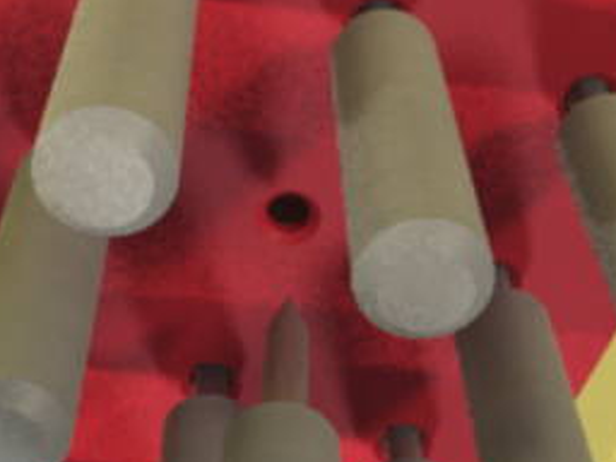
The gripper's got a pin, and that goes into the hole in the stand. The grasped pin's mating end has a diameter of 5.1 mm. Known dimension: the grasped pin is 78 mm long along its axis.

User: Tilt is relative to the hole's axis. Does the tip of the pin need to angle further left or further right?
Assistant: Further left
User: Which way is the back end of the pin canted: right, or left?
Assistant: It's canted left.
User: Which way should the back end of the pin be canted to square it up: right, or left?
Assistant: It should be canted right.
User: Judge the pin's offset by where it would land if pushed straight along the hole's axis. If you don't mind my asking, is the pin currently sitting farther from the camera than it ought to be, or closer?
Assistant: farther
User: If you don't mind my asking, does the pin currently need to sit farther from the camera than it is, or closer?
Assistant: closer
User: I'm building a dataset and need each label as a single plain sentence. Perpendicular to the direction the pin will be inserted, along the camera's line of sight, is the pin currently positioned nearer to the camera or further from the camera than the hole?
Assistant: It is positioned further from the camera.
